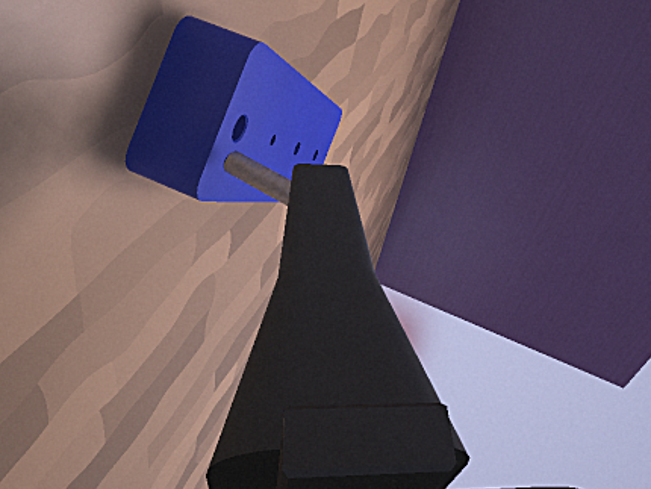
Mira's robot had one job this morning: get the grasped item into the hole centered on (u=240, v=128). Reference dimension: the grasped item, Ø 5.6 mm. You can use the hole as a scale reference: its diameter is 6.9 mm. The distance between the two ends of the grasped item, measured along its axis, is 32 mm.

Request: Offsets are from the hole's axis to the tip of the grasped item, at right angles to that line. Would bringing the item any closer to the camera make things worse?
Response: Yes

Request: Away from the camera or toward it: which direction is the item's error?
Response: Toward the camera.

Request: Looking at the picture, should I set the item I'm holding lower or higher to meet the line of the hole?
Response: higher

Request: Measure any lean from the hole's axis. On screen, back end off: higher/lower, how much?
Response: Lower, 5.8°
